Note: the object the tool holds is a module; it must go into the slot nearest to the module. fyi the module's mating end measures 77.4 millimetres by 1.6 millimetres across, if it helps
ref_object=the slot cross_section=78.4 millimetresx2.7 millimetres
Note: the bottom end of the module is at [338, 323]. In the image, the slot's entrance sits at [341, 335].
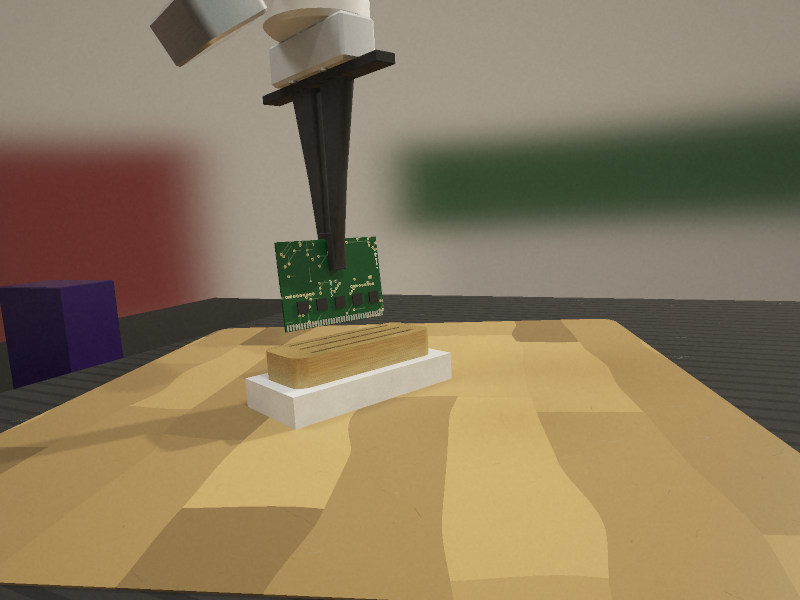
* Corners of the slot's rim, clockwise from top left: [288, 345], [385, 325], [387, 325], [291, 346]
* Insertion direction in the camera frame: [0.05, 0.99, 0.15]
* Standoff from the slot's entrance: 8.2 mm
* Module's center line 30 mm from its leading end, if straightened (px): [335, 277]
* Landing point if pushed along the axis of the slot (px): [338, 335]

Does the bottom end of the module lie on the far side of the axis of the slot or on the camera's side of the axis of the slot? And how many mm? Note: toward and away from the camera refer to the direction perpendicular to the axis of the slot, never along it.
Unclear from this view: probably between 12.0 mm to the camera's side and 1.0 mm to the far side. I'd look again from closer, or from another side.

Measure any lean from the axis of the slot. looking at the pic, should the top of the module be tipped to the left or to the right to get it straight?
right

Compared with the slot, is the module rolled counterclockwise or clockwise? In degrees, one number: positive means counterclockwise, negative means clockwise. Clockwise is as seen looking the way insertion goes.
0

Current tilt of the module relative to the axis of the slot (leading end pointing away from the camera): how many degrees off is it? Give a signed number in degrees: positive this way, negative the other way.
-6
